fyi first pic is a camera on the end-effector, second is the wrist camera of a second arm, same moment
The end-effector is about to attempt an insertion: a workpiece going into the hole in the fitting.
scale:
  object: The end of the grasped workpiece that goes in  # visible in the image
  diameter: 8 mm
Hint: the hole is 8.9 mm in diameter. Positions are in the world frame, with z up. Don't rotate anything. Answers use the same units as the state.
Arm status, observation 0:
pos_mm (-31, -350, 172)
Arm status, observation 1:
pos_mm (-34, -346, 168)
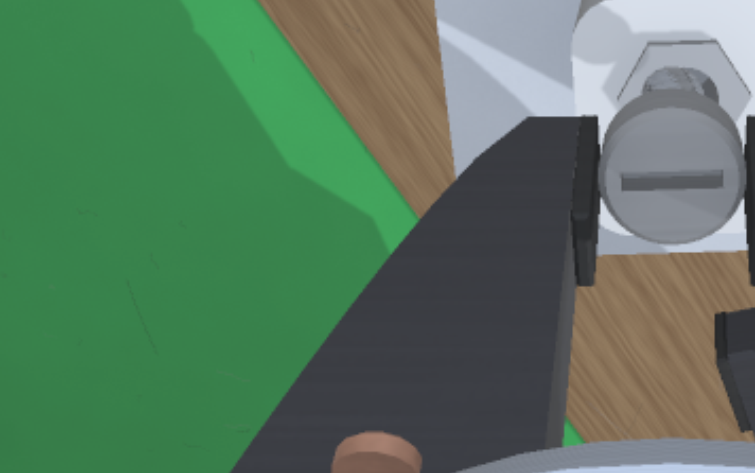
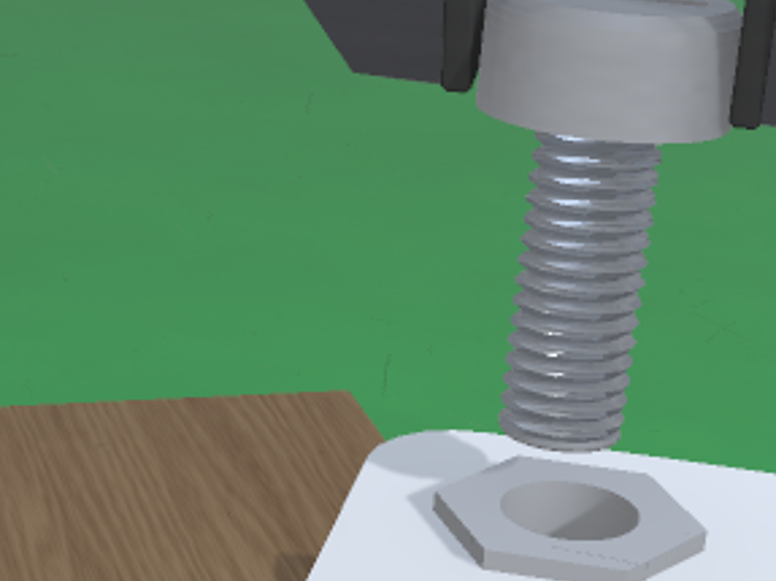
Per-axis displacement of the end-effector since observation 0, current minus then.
(-3, 4, -4)
